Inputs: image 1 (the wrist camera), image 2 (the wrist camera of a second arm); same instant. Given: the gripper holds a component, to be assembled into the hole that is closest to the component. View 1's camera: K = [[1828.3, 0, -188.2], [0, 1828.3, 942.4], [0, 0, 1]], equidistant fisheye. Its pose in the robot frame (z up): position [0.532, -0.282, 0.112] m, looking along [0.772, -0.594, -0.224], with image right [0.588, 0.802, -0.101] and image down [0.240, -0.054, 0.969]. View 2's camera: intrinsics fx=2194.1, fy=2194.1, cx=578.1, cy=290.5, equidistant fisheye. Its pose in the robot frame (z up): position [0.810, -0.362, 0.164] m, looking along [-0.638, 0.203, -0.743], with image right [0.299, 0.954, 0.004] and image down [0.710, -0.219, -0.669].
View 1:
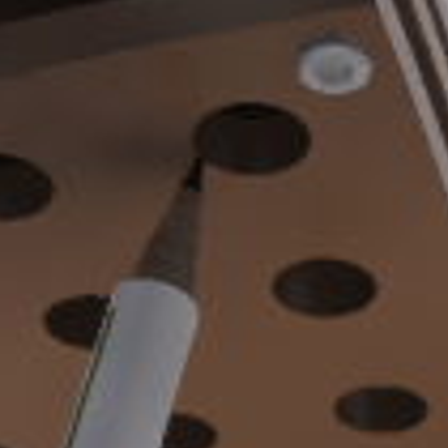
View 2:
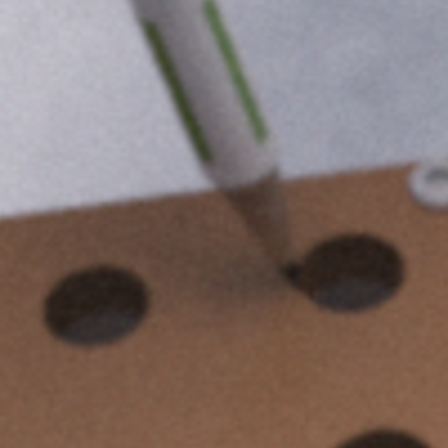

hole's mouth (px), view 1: (251, 139)
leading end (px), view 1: (200, 161)
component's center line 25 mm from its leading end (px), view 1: (136, 366)
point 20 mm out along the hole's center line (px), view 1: (254, 311)
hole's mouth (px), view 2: (351, 272)
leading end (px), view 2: (297, 289)
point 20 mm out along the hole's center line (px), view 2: (336, 131)
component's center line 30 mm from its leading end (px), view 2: (201, 64)
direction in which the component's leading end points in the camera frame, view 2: [0.21, 0.70, 0.69]
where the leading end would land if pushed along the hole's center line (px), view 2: (297, 290)
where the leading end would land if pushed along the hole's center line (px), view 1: (200, 159)

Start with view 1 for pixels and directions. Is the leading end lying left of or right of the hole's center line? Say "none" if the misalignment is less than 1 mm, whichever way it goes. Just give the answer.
left

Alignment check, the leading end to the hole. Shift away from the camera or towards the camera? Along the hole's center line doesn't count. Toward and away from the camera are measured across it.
towards

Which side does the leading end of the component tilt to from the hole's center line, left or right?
right

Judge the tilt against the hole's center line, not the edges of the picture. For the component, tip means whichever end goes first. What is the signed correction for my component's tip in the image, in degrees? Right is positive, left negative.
-13°
